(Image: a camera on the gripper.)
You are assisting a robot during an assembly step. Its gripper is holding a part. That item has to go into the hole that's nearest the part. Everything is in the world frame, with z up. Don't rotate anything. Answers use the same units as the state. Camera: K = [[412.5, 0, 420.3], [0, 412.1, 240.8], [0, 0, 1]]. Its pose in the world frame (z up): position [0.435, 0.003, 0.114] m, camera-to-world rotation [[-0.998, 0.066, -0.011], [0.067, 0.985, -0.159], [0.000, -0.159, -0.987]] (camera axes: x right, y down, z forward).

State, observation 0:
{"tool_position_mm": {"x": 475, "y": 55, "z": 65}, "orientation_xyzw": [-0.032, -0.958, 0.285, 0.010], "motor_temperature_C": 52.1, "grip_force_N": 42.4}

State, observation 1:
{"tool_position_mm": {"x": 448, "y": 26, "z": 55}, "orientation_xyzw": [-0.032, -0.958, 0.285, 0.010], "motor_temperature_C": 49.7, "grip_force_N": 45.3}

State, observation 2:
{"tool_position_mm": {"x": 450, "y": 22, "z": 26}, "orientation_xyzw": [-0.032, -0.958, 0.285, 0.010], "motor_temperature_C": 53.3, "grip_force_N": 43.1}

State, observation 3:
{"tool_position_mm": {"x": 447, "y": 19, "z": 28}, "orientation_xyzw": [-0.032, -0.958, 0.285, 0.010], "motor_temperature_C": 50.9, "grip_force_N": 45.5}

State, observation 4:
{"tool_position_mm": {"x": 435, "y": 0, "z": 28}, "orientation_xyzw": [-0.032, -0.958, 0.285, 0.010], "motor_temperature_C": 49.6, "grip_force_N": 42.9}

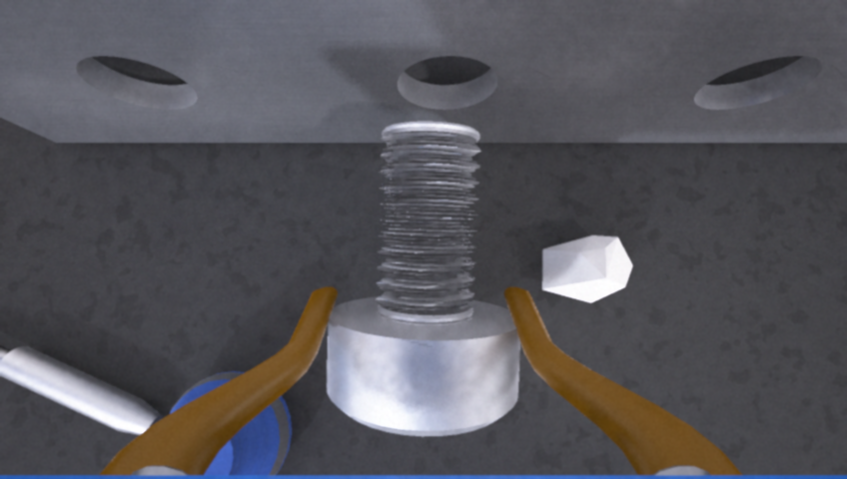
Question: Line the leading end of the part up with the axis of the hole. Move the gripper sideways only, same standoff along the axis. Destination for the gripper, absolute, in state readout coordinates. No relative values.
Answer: {"x": 431, "y": 0, "z": 24}
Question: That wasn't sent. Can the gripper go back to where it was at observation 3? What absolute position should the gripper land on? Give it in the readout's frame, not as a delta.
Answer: {"x": 447, "y": 19, "z": 28}
